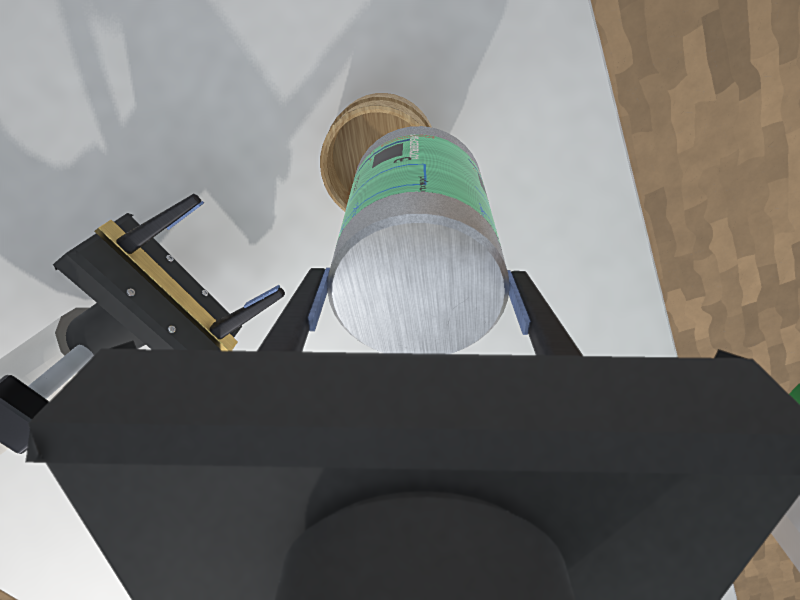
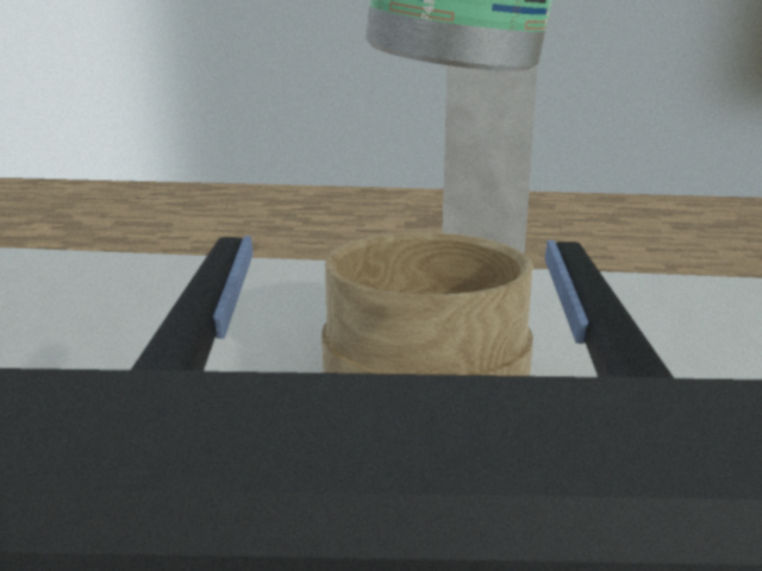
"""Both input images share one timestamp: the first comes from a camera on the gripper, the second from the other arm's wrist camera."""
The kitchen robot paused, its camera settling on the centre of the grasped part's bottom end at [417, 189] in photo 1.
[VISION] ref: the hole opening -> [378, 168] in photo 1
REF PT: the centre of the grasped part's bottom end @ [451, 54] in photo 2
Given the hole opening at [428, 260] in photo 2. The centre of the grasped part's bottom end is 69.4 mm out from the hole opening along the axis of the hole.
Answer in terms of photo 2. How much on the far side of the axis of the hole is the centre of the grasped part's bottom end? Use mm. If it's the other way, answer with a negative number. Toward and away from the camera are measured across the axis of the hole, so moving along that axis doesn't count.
24.4

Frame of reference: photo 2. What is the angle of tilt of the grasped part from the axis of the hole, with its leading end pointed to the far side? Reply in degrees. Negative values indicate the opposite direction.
5

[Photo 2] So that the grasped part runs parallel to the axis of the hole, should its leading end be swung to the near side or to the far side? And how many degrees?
near side, 5°

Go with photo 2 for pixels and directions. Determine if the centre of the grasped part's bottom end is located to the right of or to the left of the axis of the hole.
right

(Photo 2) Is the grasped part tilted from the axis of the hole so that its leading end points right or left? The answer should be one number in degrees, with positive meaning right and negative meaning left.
-7

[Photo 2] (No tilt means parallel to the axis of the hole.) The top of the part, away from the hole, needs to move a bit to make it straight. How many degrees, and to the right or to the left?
7° to the left
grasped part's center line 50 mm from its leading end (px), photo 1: [417, 242]
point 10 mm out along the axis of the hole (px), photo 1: [377, 172]
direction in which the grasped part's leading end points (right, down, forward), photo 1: [0.02, -0.62, 0.78]
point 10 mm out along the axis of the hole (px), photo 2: [428, 233]
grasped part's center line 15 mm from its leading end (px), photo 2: [458, 10]
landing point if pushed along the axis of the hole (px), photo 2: [445, 241]
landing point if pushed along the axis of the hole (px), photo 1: [416, 158]

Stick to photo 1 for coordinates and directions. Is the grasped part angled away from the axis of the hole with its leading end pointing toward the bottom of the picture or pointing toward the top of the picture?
up

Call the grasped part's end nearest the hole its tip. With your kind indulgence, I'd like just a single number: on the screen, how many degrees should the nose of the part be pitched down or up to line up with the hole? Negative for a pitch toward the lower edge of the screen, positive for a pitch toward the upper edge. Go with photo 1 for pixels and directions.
-9°
